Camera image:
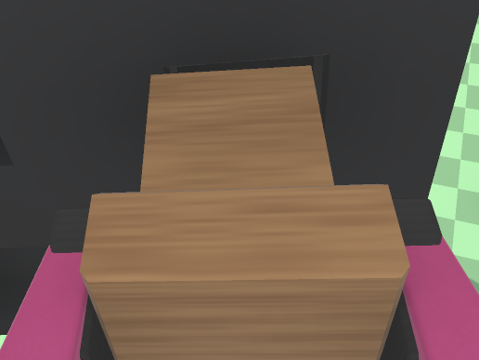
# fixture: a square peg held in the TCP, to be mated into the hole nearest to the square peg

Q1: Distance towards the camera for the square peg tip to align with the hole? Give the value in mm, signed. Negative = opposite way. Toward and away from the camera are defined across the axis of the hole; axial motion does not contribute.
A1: -4

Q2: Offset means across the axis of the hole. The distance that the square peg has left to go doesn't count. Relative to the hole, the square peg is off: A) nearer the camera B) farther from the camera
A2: A
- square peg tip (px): (232, 125)
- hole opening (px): (248, 119)
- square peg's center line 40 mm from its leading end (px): (241, 316)
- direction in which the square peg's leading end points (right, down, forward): [0.06, -0.71, 0.70]
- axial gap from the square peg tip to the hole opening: 6 mm
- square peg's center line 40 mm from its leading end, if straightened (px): (241, 316)
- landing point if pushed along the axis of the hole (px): (231, 105)
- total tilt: 0°
